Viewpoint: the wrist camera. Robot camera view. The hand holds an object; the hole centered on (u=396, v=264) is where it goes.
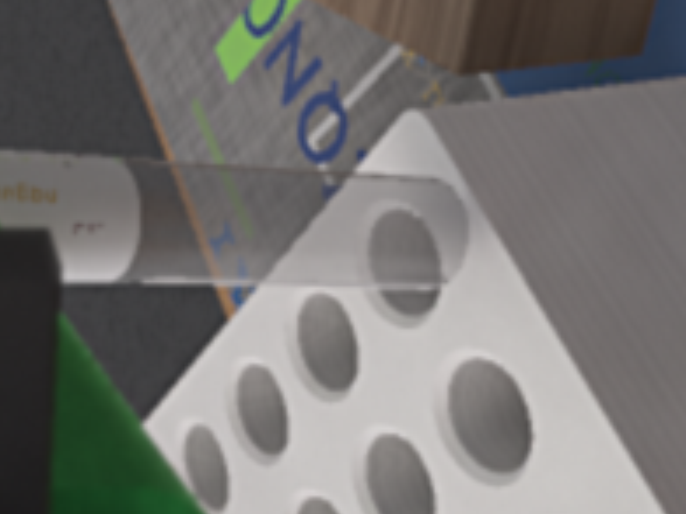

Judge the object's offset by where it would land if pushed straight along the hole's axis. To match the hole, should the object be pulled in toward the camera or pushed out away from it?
Pushed out

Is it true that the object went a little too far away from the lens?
No

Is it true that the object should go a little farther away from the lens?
Yes

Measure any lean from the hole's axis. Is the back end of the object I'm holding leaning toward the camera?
Yes.

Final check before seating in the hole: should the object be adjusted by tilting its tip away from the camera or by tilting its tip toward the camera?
It should be adjusted by tilting its tip 4° toward the camera.

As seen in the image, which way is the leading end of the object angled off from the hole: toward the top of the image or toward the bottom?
bottom

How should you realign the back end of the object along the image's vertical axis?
Tilt it down

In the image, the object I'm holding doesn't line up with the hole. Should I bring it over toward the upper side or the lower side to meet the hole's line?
lower

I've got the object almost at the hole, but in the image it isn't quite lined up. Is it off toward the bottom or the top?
top
